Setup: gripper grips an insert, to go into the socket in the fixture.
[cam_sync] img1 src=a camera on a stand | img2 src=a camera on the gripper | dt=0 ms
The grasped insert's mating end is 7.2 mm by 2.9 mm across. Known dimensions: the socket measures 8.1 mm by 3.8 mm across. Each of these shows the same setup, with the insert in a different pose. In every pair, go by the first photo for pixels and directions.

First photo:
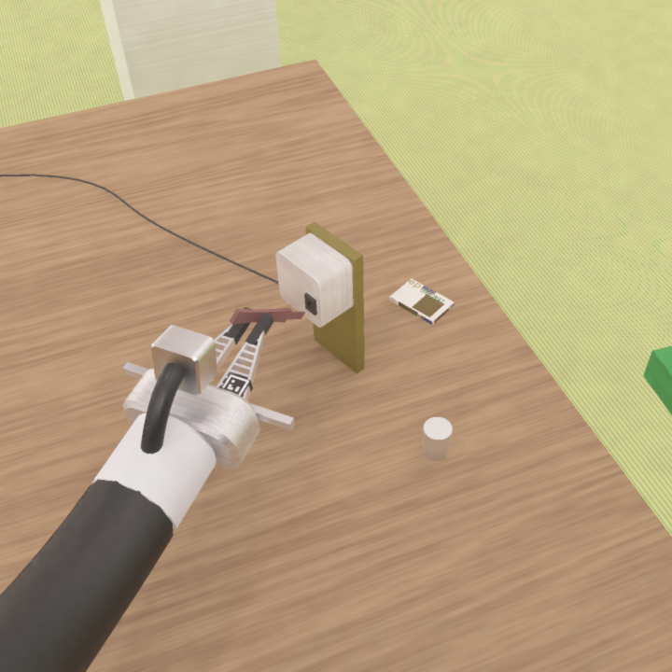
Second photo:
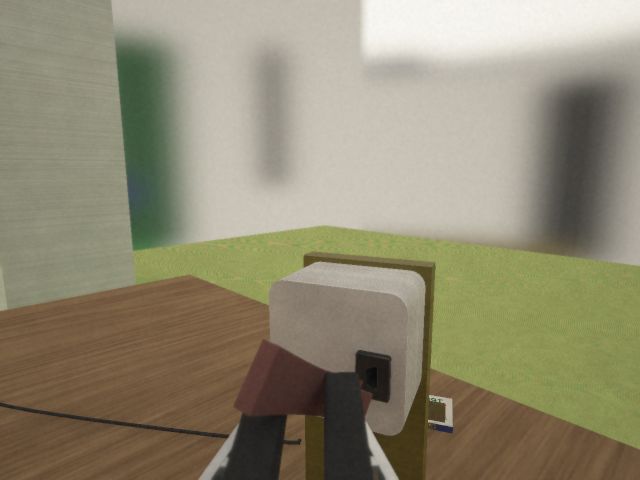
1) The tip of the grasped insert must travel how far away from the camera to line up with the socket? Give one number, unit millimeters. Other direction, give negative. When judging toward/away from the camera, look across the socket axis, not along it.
-3

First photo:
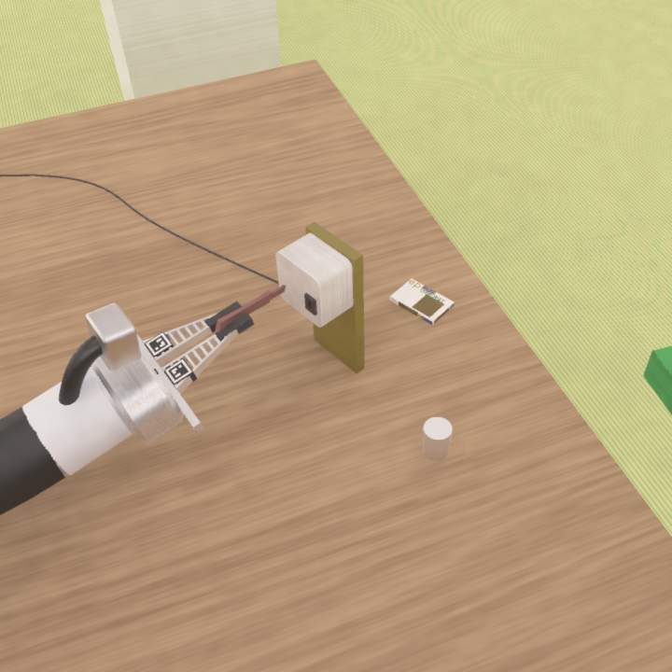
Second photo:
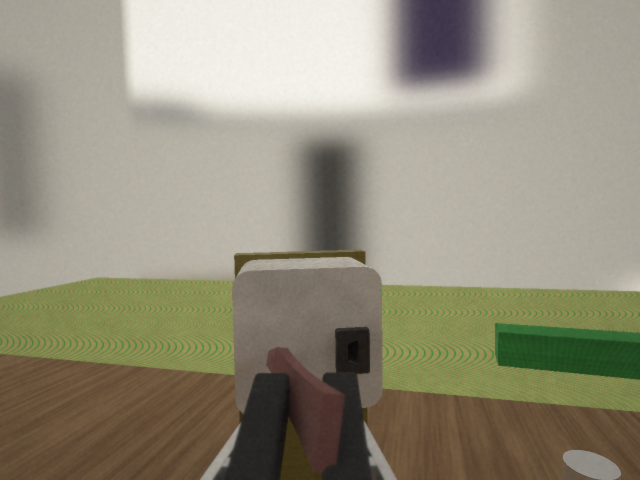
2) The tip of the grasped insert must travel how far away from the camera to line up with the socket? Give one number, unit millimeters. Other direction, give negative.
-18

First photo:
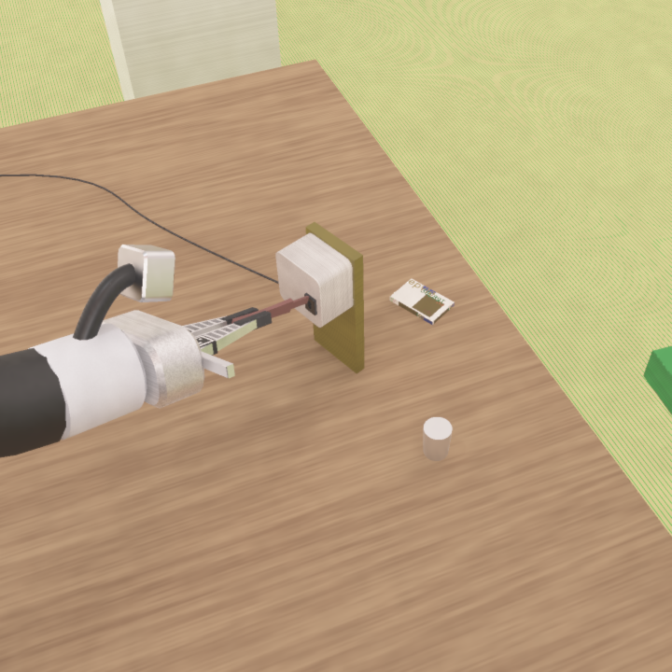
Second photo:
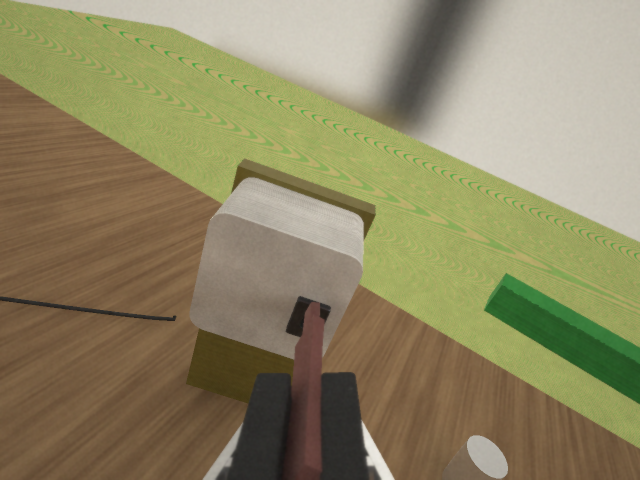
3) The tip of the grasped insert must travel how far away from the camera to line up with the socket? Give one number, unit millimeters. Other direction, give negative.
+5

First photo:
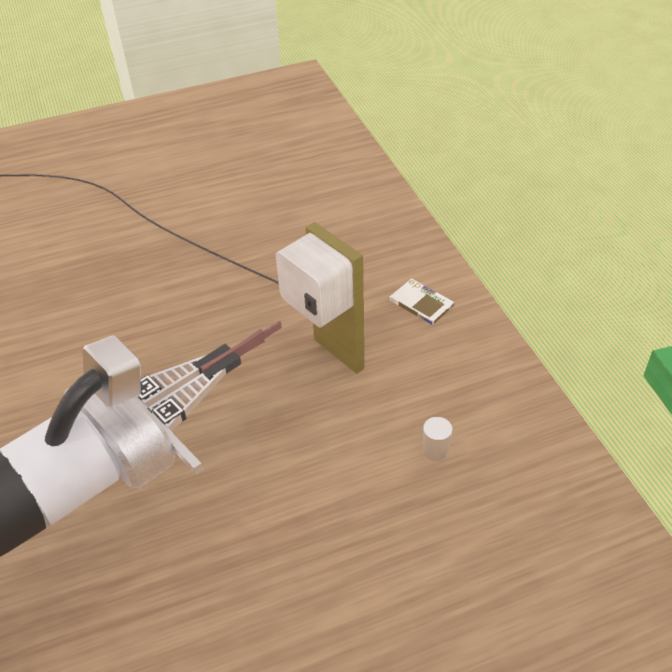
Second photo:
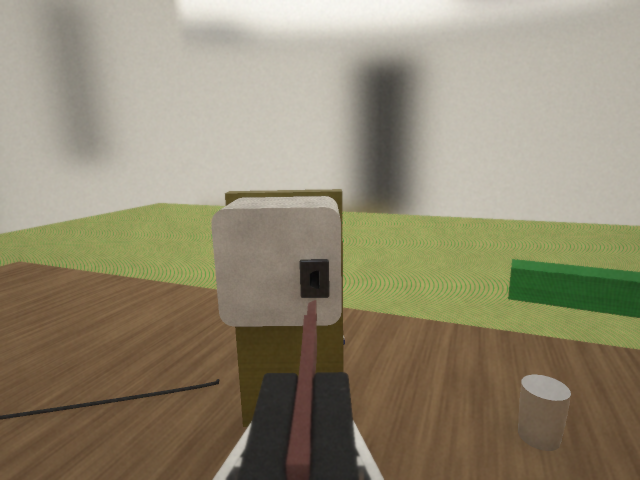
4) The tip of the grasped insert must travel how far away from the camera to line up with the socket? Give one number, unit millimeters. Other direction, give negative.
0
